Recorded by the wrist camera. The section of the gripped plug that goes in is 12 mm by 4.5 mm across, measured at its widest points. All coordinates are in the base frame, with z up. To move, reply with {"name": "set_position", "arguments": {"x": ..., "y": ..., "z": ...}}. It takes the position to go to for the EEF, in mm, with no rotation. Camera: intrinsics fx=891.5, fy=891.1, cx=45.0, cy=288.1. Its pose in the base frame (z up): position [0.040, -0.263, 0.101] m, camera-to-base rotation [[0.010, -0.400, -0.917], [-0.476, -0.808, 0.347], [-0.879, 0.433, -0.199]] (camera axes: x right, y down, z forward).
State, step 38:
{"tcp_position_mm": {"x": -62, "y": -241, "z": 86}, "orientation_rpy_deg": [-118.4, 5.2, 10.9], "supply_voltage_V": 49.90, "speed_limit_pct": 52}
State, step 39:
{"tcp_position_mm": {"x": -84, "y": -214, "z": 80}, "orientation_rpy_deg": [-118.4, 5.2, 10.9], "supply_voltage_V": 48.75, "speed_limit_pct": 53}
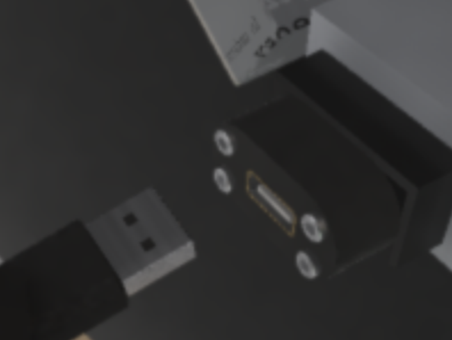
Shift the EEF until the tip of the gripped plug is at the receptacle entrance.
{"name": "set_position", "arguments": {"x": -106, "y": -211, "z": 54}}

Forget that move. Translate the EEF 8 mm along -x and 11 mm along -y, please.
{"name": "set_position", "arguments": {"x": -92, "y": -225, "z": 80}}
